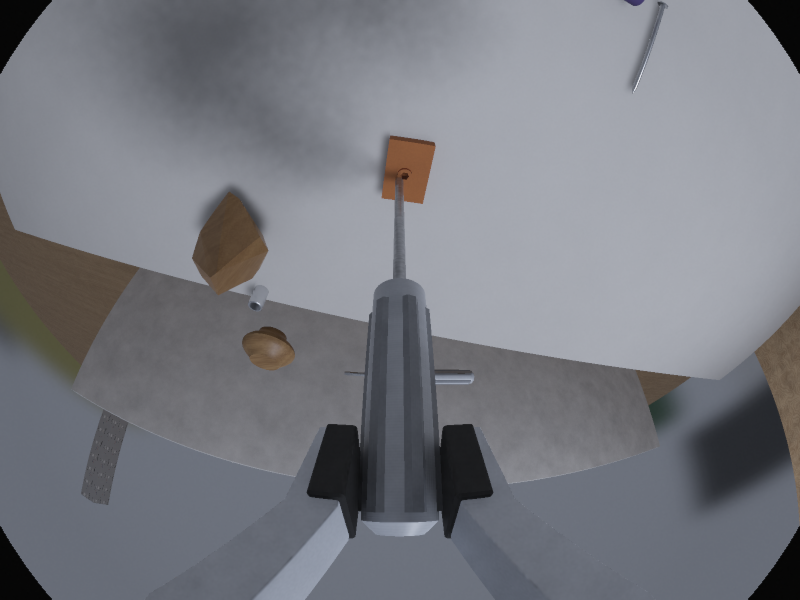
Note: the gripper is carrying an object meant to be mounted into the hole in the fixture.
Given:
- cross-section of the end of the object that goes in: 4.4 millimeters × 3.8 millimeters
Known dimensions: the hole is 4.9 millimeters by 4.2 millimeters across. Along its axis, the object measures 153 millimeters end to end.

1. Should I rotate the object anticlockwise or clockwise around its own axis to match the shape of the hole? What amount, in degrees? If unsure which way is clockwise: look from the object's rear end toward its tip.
Can't tell exactly from this view: probably between 33.0° clockwise and 0.0°. I'd look again from closer, or from another side.
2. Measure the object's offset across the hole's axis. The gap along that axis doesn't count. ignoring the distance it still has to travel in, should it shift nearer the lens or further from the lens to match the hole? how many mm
nearer the lens, 2 mm
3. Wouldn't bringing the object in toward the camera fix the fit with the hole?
Yes
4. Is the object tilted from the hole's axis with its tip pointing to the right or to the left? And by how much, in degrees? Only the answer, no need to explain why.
left, 0.9°
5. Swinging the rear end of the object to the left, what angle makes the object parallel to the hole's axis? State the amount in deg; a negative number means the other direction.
0.9
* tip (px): (399, 180)
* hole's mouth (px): (404, 176)
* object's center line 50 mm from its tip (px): (399, 229)
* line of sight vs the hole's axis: 23.2°
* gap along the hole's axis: 2 mm
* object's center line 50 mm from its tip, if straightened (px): (397, 229)
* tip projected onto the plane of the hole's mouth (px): (399, 178)
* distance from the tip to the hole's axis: 3 mm
